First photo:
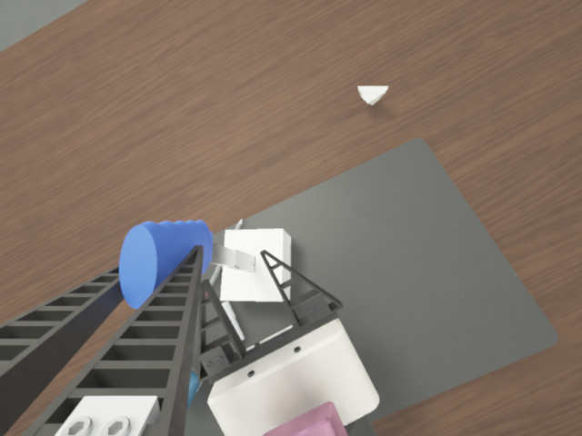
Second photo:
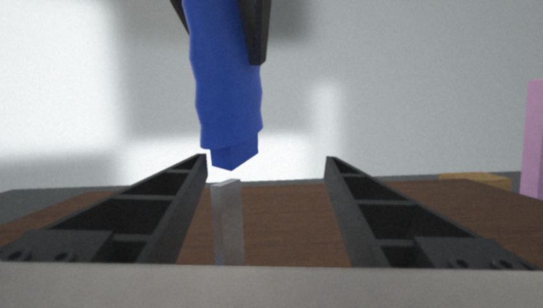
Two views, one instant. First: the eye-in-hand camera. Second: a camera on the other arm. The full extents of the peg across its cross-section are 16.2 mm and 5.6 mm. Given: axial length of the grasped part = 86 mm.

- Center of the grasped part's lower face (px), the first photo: (204, 246)
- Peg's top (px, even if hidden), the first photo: (205, 251)
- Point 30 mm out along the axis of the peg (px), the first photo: (184, 245)
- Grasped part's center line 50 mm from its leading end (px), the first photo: (175, 255)
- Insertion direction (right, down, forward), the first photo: [0.17, 0.25, 0.95]
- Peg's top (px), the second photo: (226, 181)
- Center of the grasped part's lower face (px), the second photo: (236, 159)
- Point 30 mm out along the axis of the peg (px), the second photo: (222, 117)
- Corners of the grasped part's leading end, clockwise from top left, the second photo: (210, 166), (239, 149), (259, 153), (231, 172)
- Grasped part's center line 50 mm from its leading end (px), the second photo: (228, 42)
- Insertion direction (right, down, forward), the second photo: [0.03, 0.99, 0.11]
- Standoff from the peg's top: 10 mm
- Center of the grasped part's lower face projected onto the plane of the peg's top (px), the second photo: (237, 181)
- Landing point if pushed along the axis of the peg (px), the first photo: (211, 248)
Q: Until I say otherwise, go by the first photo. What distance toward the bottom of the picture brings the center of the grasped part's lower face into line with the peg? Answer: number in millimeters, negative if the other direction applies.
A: 4
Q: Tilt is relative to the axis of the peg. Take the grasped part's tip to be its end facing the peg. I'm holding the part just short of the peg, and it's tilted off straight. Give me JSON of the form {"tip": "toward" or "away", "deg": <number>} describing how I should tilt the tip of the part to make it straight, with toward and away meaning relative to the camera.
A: {"tip": "toward", "deg": 13}
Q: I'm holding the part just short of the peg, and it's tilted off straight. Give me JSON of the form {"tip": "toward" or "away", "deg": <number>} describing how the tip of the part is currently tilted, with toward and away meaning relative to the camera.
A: {"tip": "away", "deg": 13}
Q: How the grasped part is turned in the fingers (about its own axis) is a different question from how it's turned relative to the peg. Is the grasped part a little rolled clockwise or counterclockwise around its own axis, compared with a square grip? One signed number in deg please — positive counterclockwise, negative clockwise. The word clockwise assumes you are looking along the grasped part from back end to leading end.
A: -2
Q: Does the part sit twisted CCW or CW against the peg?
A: It sits twisted 3° CW.
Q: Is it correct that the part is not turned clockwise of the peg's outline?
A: No
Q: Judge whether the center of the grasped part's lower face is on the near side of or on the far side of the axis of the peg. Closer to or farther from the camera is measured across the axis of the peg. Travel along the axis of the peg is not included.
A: Near side
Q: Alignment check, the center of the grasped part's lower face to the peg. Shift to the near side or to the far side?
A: Far side
